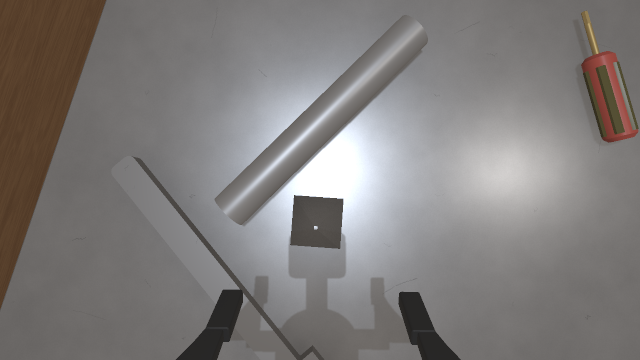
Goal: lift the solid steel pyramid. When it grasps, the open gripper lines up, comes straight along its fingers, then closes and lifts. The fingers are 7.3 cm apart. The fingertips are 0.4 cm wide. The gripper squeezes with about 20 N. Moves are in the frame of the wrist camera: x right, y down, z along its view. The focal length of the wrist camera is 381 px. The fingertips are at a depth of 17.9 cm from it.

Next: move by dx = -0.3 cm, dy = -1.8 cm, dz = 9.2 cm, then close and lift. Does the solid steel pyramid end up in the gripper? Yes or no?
Yes

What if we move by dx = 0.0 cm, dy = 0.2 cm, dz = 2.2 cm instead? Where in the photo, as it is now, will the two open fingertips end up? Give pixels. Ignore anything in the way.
(251, 286) and (389, 288)

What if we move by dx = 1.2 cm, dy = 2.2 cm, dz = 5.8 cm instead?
(280, 302) and (398, 304)

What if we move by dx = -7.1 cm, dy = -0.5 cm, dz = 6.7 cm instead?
(153, 257) and (266, 258)
